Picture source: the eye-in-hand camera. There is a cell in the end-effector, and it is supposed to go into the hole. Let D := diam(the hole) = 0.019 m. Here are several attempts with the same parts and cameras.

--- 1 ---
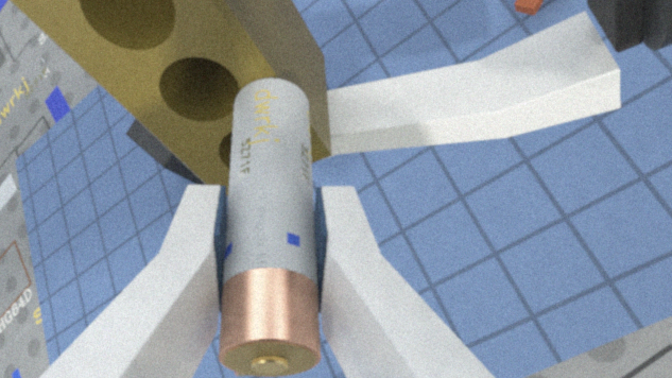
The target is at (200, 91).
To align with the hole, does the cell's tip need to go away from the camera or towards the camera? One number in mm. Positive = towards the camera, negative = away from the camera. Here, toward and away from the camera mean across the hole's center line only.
+2.9

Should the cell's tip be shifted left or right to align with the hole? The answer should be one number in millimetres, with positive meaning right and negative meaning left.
-17.4

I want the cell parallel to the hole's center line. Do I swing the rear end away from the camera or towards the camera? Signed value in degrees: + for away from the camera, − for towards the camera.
0
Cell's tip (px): (271, 108)
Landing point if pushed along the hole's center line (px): (271, 107)

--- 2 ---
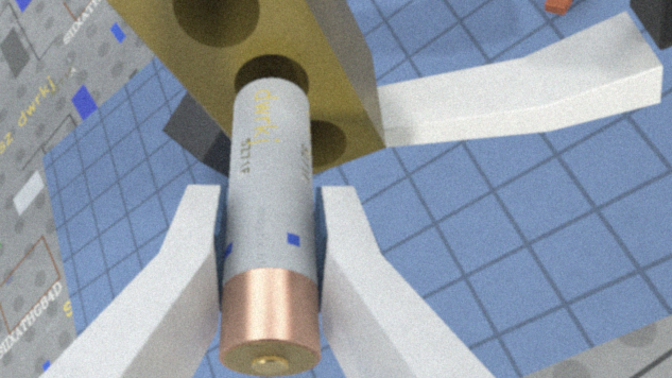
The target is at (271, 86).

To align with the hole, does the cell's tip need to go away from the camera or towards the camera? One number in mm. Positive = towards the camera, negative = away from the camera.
0.0

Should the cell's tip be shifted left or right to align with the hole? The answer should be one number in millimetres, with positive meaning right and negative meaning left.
0.0

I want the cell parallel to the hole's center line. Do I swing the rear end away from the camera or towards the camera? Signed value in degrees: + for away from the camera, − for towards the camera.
0
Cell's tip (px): (271, 108)
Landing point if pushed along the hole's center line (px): (271, 86)

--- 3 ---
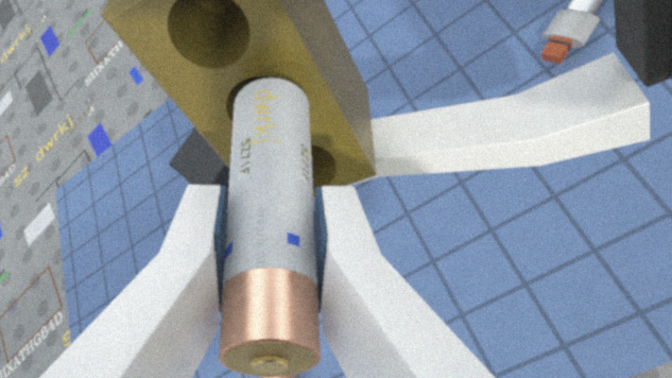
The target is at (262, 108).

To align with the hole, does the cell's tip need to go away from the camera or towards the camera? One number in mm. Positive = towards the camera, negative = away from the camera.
-5.4

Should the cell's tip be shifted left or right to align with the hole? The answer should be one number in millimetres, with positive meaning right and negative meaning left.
-2.3

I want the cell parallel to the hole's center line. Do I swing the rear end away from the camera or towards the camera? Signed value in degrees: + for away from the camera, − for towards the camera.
-5
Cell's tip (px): (271, 108)
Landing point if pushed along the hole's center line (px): (273, 91)

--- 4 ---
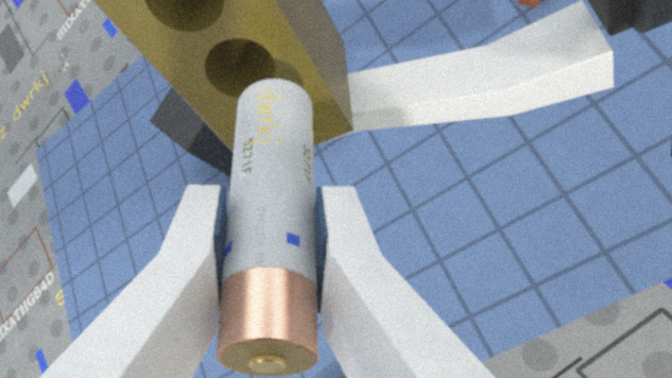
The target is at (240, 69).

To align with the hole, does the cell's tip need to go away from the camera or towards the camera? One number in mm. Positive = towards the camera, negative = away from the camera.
-2.9

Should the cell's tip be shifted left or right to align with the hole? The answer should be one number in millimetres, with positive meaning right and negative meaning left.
-9.2

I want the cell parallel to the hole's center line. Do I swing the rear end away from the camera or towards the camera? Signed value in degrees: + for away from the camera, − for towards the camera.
0
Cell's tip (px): (275, 108)
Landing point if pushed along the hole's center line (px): (275, 62)

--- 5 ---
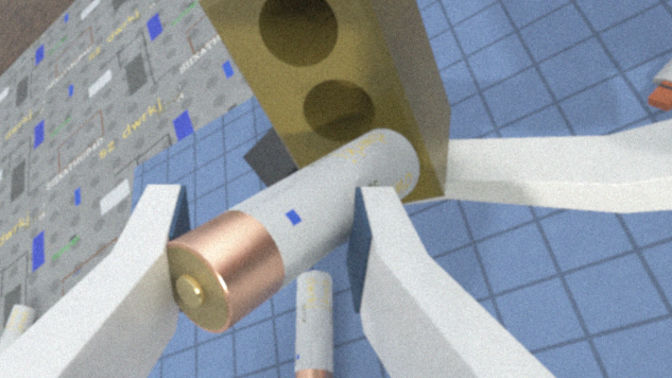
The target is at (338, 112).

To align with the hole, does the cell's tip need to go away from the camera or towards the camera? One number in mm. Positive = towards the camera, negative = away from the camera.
+4.2

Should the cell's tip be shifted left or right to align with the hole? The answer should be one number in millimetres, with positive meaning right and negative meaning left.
-15.1

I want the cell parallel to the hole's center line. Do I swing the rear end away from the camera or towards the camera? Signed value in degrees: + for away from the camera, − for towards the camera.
+11
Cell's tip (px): (386, 164)
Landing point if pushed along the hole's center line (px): (391, 137)

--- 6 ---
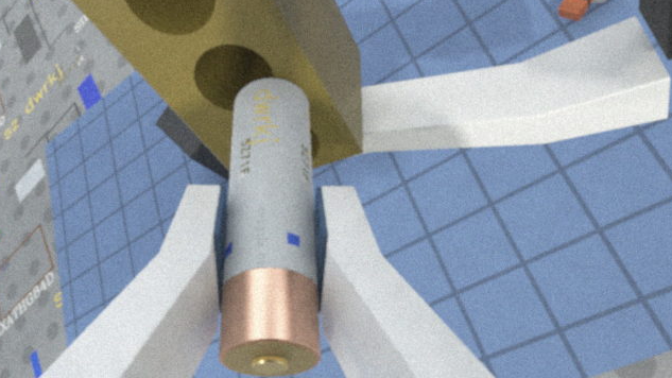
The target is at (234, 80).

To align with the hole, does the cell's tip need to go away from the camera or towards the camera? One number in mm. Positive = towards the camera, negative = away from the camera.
+5.8

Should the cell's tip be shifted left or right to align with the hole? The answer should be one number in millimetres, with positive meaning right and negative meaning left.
-9.7

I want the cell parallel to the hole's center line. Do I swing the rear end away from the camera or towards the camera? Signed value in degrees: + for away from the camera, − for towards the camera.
+1
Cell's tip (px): (271, 108)
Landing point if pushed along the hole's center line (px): (271, 106)

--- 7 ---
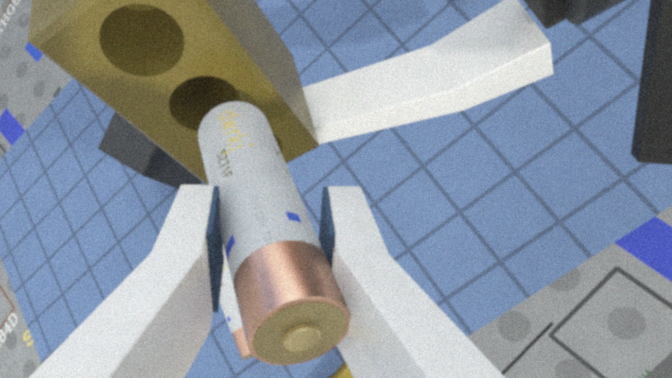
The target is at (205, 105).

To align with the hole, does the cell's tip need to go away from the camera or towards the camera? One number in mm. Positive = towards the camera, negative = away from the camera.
-0.2

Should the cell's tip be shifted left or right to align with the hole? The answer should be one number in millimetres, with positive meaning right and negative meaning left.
-6.1

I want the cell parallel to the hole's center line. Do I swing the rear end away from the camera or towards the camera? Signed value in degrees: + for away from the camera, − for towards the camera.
+14
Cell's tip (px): (233, 133)
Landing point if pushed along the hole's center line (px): (227, 101)

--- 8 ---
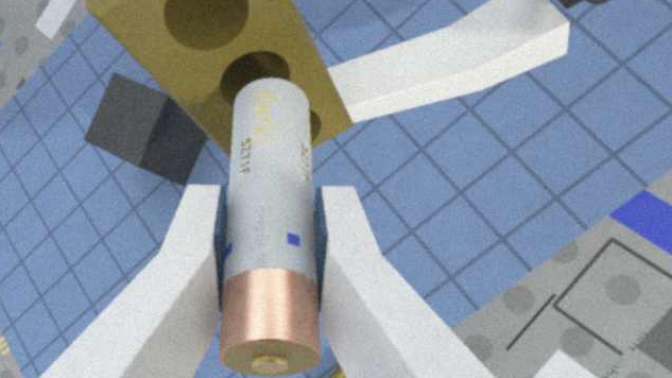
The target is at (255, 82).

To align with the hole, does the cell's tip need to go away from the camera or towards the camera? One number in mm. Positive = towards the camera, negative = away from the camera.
-1.9

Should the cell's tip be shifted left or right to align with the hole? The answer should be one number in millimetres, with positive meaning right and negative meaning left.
-1.5

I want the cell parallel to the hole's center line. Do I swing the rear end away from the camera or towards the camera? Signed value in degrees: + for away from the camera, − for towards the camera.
+7
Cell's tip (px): (271, 108)
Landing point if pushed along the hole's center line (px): (258, 74)
